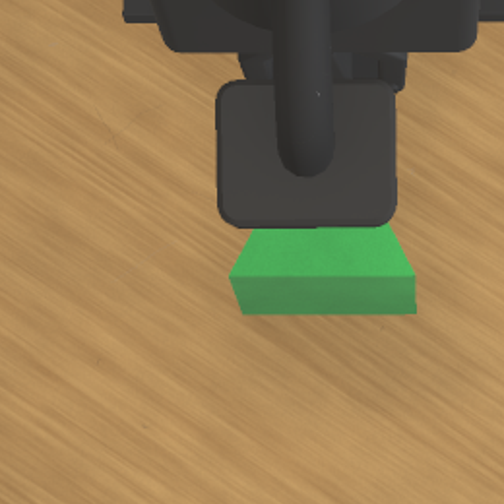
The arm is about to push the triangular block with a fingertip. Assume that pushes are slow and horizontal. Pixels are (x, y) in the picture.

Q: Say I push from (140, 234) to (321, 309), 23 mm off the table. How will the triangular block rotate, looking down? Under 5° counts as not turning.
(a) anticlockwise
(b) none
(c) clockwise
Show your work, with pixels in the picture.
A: In the picture, it goes mostly right.
The center of mass is at (326, 237).
The push's line passes below the center of mass.
Pushing right, below the center of mass, turns it counterclockwise.
Answer: a
